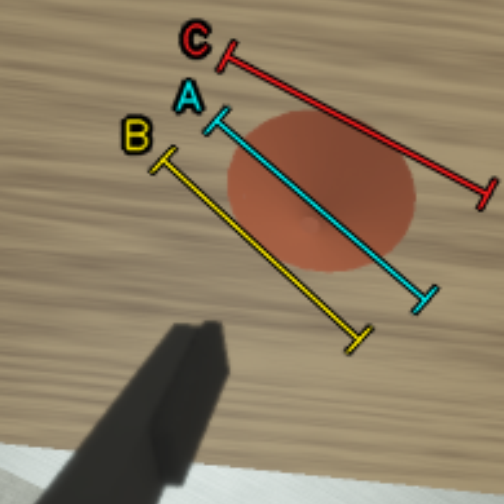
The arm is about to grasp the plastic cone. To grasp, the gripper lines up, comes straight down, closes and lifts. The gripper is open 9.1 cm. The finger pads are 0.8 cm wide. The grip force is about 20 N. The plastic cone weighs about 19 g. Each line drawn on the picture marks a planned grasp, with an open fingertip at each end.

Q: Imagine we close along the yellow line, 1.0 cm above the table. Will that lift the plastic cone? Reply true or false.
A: false
